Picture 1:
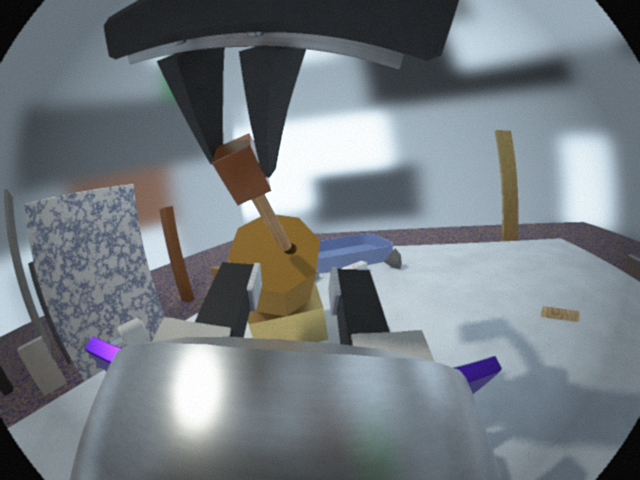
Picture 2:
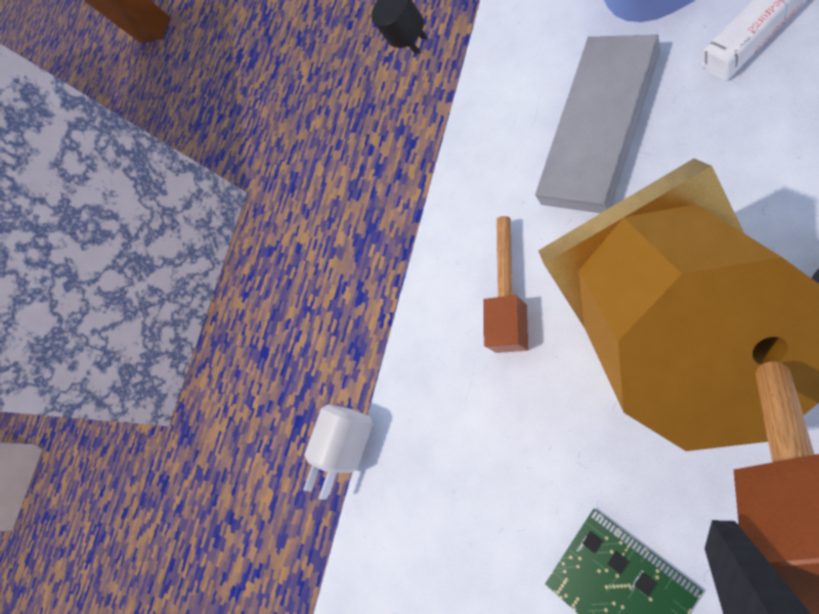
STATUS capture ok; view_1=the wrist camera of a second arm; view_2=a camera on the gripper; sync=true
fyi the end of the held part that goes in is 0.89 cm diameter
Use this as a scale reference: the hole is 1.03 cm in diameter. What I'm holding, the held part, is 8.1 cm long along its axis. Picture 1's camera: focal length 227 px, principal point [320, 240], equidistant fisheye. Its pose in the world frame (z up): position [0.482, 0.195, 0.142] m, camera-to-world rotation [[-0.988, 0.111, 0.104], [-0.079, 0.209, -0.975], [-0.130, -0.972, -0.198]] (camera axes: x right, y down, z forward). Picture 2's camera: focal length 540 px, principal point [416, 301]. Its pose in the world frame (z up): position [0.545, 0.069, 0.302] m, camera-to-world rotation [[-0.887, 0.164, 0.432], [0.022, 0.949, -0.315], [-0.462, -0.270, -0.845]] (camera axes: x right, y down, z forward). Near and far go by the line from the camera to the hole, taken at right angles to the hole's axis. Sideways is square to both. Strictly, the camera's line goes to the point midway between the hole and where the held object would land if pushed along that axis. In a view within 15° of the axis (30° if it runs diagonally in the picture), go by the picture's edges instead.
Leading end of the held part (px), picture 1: [285, 246]
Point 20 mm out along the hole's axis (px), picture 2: [807, 387]
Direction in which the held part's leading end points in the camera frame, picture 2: [0.42, -0.39, 0.82]
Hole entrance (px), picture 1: [290, 248]
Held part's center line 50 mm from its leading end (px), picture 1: [255, 192]
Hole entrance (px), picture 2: [770, 351]
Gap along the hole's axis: 7.8 mm
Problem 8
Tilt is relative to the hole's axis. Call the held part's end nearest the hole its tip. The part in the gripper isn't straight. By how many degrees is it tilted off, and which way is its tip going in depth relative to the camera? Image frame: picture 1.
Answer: 7°, tip toward the camera
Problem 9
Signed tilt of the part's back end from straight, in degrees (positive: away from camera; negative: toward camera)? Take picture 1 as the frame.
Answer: +7°
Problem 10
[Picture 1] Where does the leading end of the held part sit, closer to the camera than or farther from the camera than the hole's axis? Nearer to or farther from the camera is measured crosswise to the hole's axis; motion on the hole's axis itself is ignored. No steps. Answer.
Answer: Closer
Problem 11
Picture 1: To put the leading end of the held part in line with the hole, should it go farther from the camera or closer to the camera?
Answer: Farther
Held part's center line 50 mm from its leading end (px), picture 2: [799, 486]
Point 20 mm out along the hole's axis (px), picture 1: [290, 233]
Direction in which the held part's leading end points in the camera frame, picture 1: [0.23, 0.62, 0.75]
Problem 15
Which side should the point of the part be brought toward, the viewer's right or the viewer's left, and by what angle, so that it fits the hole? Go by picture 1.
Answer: The viewer's left, 20°
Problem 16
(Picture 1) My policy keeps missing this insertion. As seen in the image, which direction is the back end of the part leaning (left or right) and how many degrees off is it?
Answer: Left, 20 degrees
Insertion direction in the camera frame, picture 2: [0.07, -0.41, 0.91]
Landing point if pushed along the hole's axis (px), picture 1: [285, 251]
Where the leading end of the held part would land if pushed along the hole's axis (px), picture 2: [759, 361]
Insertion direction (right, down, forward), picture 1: [-0.12, 0.56, 0.82]
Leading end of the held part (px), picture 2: [773, 374]
